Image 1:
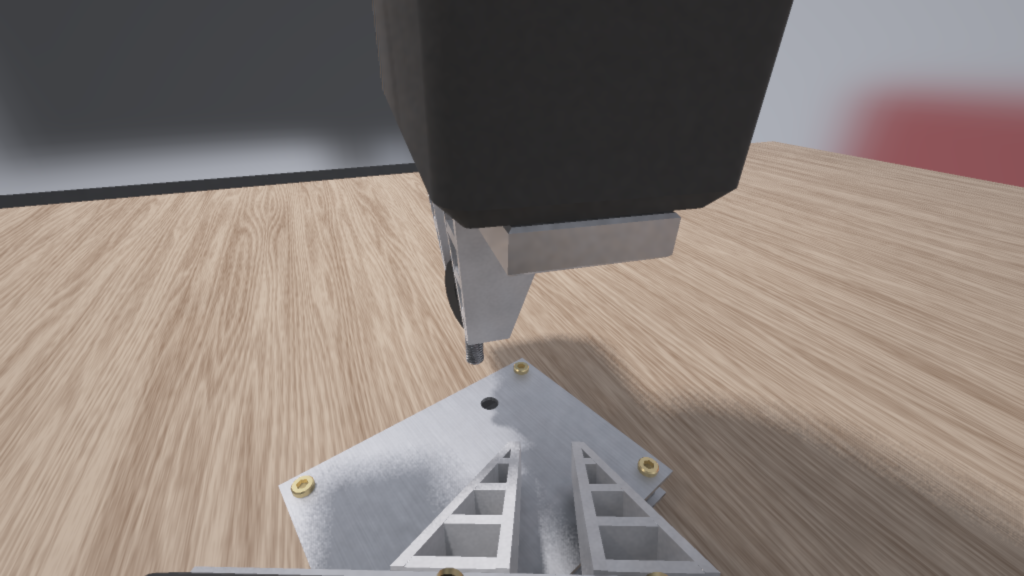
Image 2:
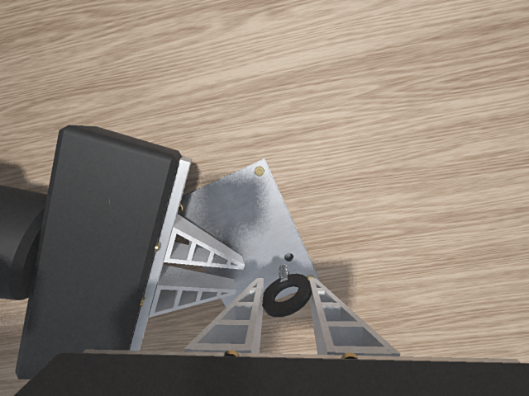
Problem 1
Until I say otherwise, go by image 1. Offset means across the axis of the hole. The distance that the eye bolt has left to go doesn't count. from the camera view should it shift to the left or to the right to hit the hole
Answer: to the right
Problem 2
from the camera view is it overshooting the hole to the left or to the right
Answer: to the left
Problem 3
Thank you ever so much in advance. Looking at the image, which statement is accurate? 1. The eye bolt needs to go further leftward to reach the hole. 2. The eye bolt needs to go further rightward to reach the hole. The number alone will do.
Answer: 2
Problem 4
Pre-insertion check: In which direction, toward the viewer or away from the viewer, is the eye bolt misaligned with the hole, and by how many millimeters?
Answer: Toward the viewer, 5 mm
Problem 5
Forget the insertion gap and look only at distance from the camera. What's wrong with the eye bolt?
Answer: Too close to the camera.
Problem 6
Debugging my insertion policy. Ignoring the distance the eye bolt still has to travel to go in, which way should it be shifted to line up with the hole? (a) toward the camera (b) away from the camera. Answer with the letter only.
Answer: b
